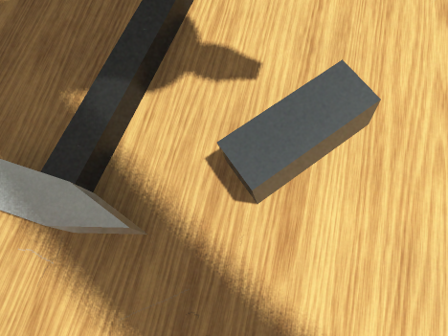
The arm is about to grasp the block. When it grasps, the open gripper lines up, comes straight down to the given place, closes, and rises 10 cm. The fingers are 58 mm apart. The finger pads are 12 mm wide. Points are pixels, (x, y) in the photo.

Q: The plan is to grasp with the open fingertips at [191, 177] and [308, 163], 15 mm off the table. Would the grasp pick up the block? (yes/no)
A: no
